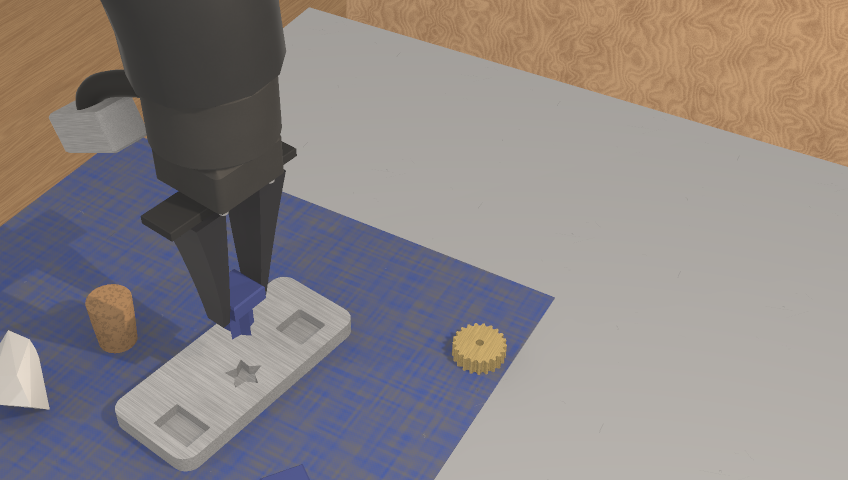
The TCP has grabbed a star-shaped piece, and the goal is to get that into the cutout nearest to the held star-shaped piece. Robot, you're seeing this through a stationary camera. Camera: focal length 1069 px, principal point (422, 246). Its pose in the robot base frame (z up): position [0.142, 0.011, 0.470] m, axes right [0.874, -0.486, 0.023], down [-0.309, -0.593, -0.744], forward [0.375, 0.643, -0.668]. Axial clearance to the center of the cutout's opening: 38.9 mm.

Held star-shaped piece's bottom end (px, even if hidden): (239, 329)
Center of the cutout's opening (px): (243, 373)
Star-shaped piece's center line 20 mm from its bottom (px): (236, 305)
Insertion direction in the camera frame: [-0.02, 0.74, 0.67]
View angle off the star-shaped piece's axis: 44°
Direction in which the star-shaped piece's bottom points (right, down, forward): [-0.01, 0.74, 0.67]
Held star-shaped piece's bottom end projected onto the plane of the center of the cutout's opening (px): (245, 372)
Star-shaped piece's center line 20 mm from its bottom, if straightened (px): (236, 305)
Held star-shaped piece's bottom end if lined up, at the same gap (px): (238, 330)
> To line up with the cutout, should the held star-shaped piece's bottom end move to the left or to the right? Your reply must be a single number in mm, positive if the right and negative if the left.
-1.0
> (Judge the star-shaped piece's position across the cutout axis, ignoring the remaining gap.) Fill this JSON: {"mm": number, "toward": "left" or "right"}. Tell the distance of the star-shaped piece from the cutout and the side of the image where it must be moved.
{"mm": 1.0, "toward": "left"}
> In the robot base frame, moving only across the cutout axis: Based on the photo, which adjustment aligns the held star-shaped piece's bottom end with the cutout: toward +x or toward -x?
-x
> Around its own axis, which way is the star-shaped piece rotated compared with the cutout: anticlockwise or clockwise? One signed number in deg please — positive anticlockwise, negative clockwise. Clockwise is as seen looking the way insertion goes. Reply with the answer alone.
0
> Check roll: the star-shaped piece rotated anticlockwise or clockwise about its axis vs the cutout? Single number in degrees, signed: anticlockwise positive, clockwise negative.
0
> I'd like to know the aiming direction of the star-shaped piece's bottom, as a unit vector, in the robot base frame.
[0.01, -0.01, -1.00]
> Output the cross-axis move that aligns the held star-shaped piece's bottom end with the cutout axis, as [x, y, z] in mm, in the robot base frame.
[-1.1, -0.4, 0.0]
